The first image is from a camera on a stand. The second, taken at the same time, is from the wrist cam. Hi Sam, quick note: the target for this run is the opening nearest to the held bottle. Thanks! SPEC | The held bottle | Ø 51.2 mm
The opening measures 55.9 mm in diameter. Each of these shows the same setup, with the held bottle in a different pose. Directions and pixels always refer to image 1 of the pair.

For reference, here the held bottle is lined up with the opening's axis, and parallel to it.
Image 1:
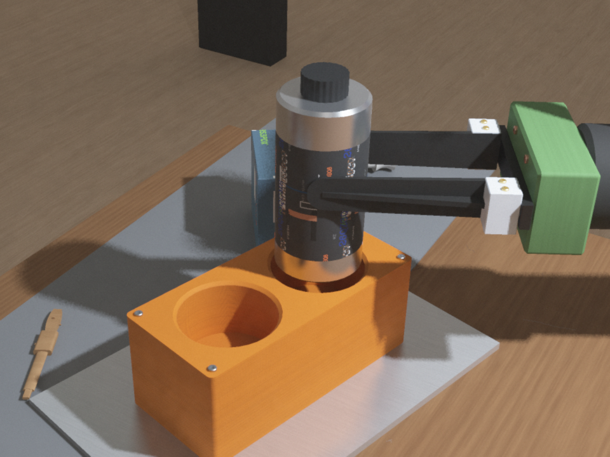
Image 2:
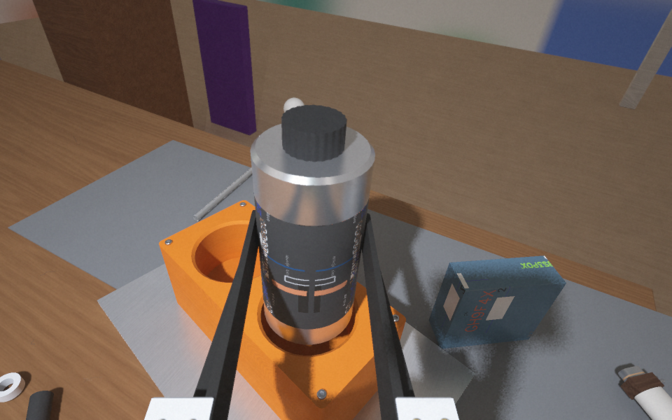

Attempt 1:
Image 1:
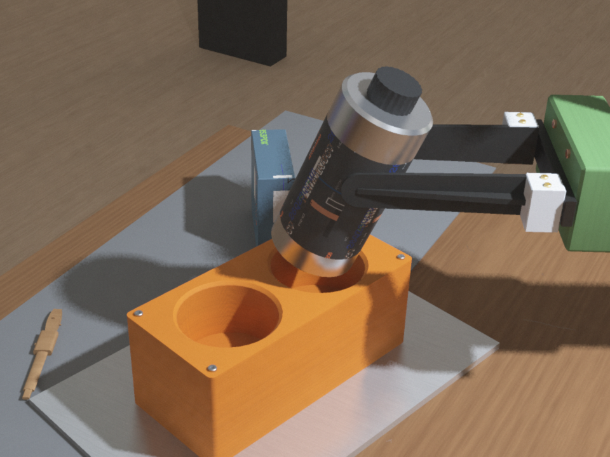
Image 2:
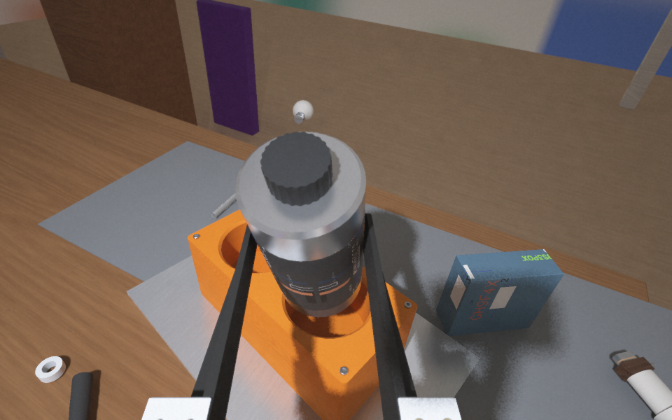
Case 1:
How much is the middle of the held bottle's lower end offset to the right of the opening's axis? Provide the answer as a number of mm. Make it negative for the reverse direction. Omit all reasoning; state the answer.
-4

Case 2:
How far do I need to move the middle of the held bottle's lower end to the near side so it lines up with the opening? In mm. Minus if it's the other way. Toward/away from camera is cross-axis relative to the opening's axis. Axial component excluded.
-5

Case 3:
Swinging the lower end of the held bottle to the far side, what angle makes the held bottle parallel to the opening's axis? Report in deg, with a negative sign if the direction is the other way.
-7

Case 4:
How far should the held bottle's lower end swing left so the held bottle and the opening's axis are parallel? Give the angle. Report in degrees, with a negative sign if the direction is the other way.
-20
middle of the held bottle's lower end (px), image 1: (311, 246)
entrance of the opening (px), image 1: (317, 262)
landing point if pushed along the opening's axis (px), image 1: (310, 267)

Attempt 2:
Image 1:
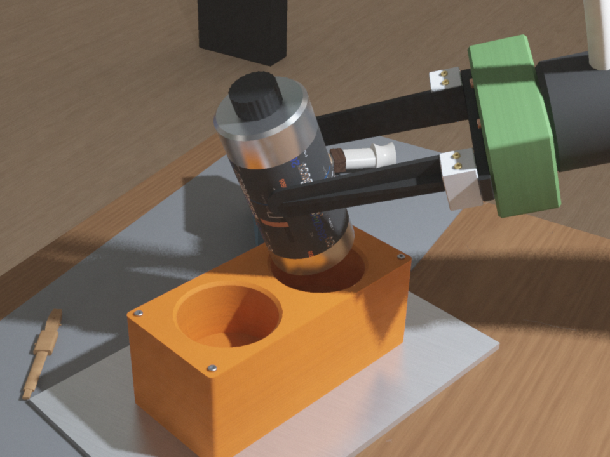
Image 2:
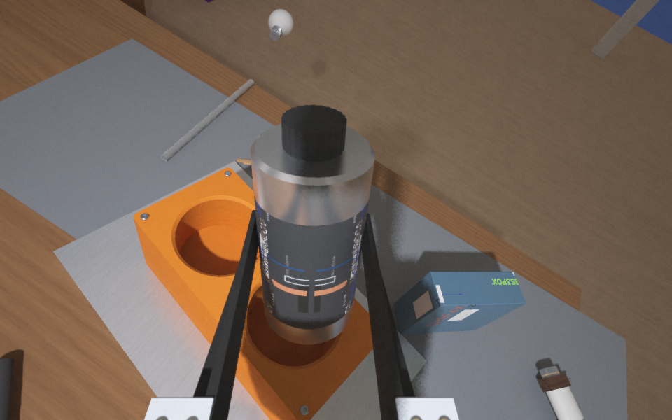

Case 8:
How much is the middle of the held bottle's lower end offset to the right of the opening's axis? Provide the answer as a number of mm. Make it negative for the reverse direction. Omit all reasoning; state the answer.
-3

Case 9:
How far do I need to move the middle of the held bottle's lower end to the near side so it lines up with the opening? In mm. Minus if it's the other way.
6

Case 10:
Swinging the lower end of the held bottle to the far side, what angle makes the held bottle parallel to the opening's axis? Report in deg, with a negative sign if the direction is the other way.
-12

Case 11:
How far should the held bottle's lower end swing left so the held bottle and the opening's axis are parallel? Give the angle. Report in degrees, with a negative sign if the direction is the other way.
16
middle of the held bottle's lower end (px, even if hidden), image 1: (313, 244)
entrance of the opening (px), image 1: (317, 262)
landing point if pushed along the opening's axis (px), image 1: (312, 256)

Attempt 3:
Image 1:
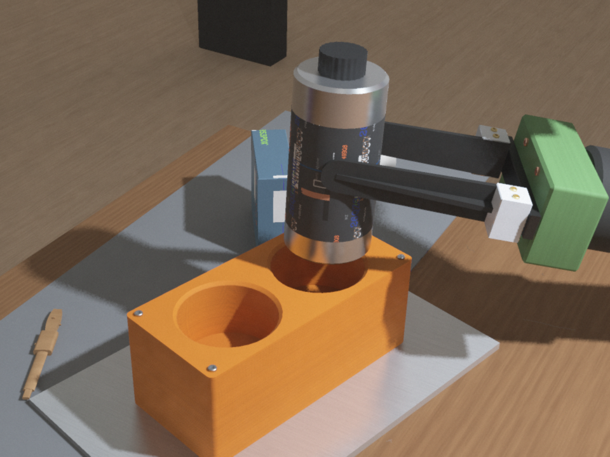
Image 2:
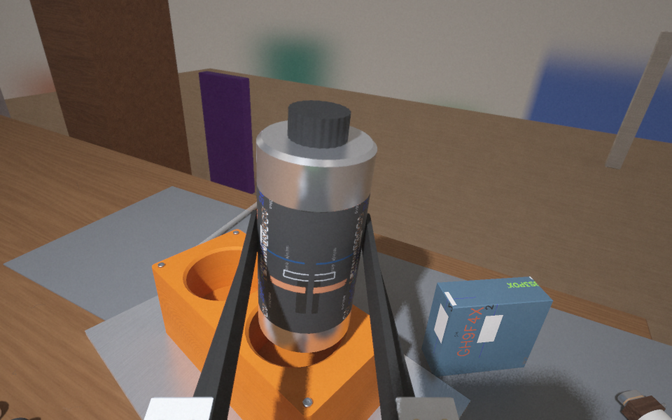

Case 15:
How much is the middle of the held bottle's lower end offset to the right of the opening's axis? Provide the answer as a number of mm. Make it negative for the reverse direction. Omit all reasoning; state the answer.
5

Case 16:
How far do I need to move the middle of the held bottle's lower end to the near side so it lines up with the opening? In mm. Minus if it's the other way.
5

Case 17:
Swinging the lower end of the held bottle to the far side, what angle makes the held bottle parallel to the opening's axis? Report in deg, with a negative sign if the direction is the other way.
2

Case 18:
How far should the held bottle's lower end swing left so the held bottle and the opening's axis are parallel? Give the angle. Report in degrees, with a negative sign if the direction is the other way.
-2
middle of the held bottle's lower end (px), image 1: (327, 242)
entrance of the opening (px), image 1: (317, 262)
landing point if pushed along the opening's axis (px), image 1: (326, 258)
